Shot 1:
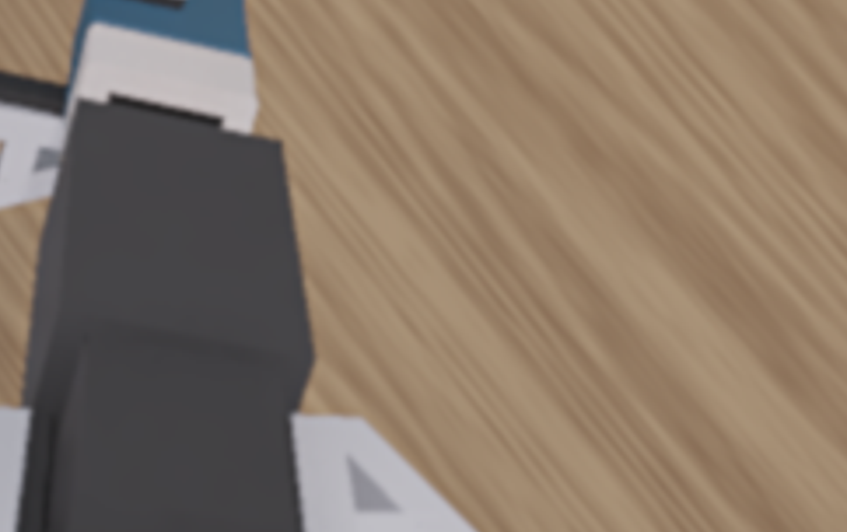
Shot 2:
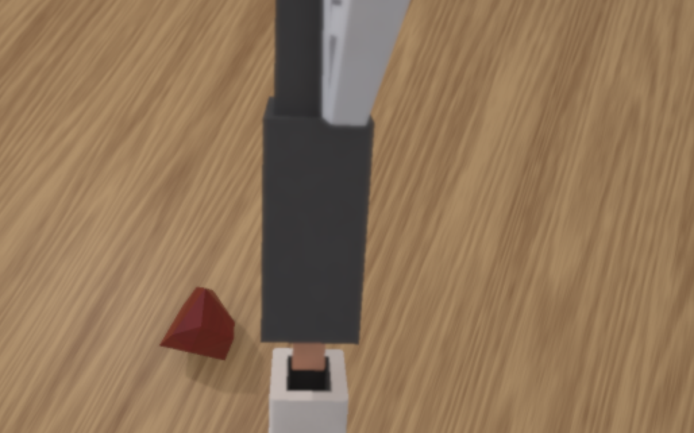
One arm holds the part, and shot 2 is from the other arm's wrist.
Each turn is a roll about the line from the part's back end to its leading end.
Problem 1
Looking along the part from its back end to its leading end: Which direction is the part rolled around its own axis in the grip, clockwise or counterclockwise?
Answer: clockwise
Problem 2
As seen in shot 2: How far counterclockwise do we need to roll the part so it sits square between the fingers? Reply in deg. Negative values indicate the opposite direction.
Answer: 11
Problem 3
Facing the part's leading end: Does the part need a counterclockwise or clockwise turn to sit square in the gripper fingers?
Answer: clockwise
